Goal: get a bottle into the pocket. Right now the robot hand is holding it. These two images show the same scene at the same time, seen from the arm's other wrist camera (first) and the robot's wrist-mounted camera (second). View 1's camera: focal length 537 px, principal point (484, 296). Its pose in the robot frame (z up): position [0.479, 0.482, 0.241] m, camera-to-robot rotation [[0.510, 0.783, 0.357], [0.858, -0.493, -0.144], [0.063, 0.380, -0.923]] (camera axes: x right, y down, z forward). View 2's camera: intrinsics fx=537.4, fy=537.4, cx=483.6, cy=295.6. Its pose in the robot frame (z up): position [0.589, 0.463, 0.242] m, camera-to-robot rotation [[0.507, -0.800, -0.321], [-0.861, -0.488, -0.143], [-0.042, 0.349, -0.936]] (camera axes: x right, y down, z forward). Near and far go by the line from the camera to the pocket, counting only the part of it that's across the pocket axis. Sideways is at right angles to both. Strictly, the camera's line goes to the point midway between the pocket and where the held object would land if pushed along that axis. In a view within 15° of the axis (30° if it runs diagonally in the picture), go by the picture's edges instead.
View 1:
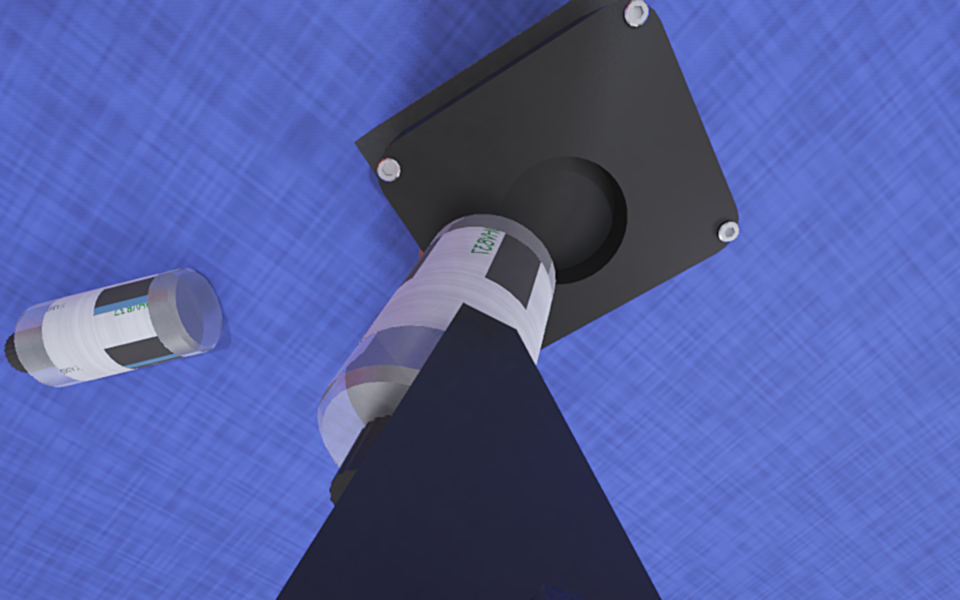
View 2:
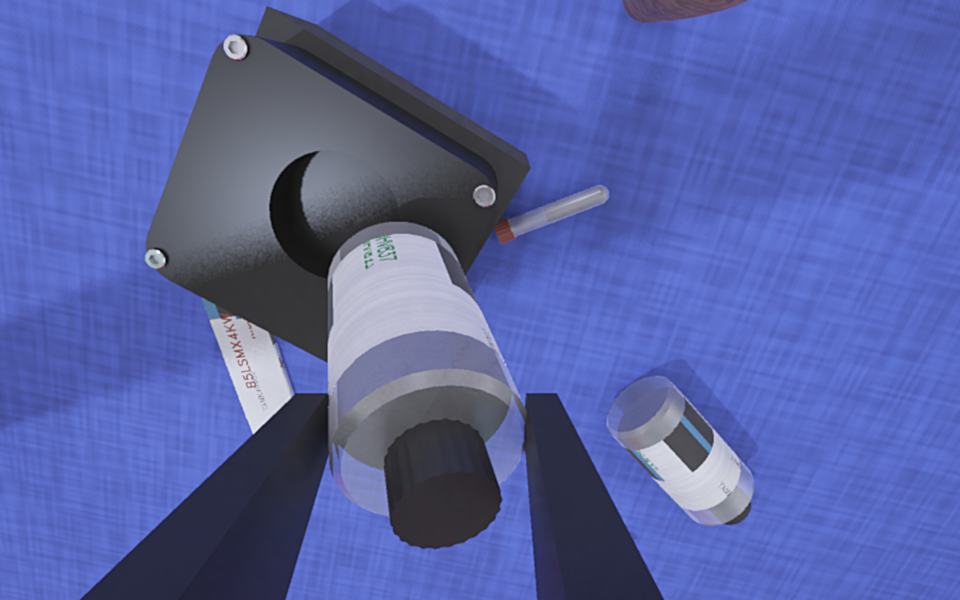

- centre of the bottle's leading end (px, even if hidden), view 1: (491, 272)
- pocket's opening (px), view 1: (562, 223)
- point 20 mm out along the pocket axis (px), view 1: (577, 242)
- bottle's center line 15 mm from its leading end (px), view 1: (478, 299)
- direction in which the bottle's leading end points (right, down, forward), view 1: [0.23, -0.52, 0.82]
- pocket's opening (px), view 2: (334, 218)
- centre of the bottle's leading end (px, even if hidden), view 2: (395, 279)
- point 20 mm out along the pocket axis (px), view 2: (312, 233)
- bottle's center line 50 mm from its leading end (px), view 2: (420, 390)
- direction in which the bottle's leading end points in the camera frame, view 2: [-0.24, -0.50, 0.83]
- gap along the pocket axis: 13.0 mm
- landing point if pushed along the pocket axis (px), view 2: (403, 266)
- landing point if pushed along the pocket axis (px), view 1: (487, 258)

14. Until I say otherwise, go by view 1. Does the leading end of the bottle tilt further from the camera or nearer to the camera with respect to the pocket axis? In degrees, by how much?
nearer, 1°

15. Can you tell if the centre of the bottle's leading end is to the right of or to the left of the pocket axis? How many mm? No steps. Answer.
left, 25.4 mm

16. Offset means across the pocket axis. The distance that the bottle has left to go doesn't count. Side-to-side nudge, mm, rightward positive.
25.4 mm

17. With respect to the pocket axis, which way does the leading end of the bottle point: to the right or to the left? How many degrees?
right, 19°

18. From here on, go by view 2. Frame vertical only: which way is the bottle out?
Toward the bottom

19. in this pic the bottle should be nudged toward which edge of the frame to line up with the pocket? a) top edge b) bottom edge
a
